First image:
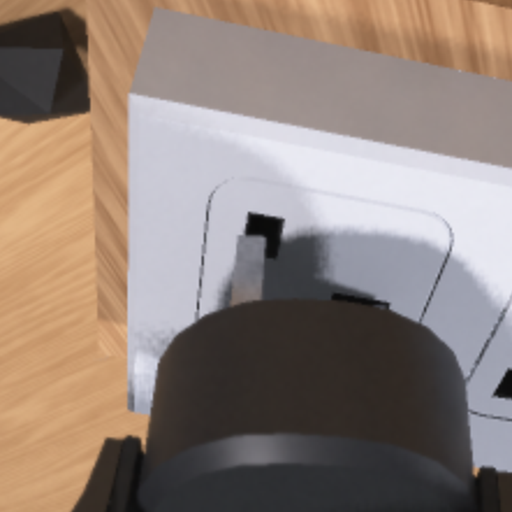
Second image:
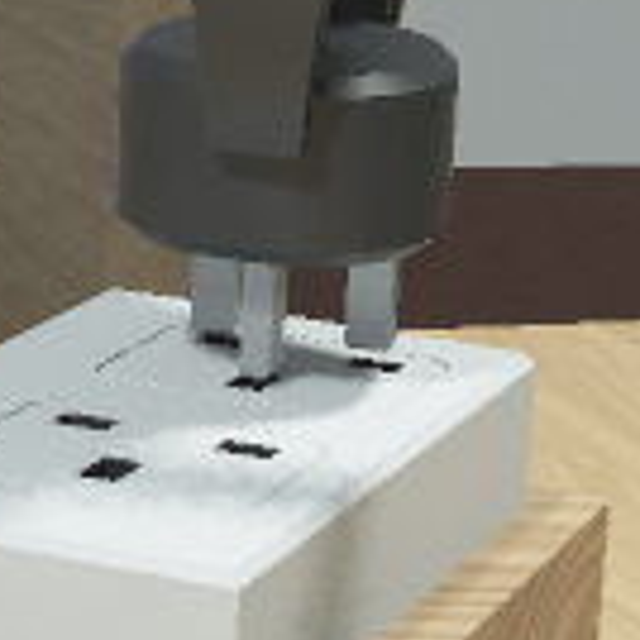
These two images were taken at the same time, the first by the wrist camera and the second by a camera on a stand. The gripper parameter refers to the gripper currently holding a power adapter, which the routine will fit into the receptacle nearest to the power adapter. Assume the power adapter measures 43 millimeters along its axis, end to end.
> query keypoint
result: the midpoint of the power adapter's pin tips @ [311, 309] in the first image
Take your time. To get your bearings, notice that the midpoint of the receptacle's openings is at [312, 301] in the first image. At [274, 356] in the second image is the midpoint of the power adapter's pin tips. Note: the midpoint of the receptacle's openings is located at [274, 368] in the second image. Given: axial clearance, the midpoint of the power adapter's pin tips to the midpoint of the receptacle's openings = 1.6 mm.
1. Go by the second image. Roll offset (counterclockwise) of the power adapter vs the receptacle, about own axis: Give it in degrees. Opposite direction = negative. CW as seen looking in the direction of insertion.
7
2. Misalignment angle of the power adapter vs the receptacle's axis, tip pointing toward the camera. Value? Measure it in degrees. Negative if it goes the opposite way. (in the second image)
-2
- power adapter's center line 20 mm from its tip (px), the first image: [307, 409]
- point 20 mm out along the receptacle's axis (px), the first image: [304, 399]
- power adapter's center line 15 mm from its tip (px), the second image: [280, 248]
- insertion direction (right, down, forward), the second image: [-0.07, 0.99, 0.13]
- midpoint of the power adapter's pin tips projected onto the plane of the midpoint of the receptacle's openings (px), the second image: [274, 367]
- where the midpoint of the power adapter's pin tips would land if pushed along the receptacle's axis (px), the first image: [311, 302]
